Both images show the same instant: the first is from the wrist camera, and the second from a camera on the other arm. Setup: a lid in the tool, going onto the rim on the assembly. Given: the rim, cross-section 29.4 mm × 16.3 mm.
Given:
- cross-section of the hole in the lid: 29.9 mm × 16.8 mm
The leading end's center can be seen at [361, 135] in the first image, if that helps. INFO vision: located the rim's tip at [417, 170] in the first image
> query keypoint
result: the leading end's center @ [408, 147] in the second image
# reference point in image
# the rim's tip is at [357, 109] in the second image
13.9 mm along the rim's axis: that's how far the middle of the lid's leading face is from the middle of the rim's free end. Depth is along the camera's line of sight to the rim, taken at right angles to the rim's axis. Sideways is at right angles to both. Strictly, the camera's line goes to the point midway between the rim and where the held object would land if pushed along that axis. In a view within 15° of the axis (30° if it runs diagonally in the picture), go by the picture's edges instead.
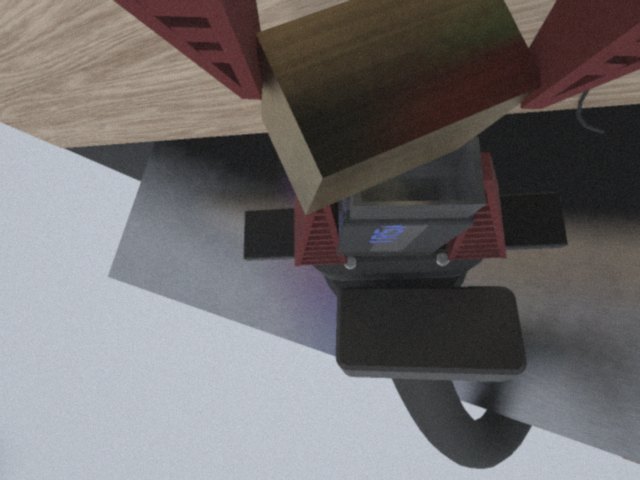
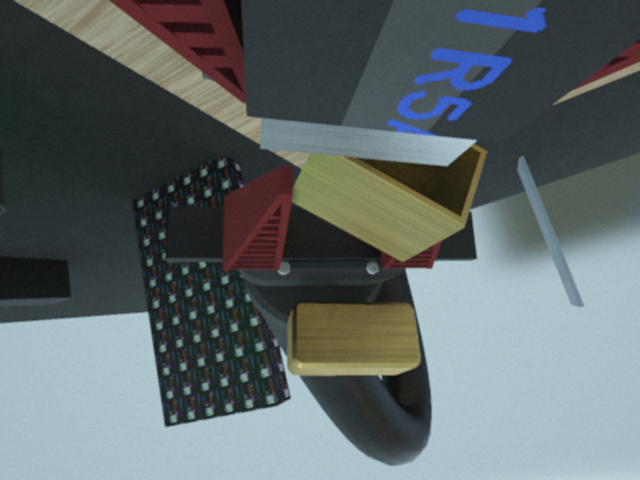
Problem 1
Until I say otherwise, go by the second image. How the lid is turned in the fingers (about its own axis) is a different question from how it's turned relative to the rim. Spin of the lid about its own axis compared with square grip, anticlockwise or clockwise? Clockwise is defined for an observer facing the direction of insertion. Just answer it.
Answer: Anticlockwise

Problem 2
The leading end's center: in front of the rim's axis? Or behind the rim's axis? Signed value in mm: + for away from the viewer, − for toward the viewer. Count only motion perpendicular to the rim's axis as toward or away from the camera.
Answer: 8.6

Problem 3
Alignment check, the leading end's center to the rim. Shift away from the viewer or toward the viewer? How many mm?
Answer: Toward, 8.6 mm

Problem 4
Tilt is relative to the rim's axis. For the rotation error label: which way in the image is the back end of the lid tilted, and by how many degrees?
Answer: Left, 3°

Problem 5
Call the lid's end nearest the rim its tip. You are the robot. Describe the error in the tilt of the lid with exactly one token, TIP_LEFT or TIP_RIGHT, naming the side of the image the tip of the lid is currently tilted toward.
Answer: TIP_RIGHT

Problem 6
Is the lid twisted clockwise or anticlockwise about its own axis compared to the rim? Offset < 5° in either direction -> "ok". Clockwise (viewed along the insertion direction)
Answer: Anticlockwise

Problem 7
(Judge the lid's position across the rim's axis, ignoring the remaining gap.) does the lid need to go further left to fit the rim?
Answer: yes

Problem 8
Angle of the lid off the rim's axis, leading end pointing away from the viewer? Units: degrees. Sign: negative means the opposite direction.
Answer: 9
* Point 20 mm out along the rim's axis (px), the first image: [444, 126]
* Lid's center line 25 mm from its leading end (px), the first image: [403, 64]
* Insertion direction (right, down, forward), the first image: [0.00, 0.22, 0.98]
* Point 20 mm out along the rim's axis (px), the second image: [333, 161]
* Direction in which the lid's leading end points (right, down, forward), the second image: [0.27, -0.32, -0.91]
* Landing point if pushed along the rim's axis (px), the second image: [439, 109]
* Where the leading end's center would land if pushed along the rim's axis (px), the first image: [355, 164]
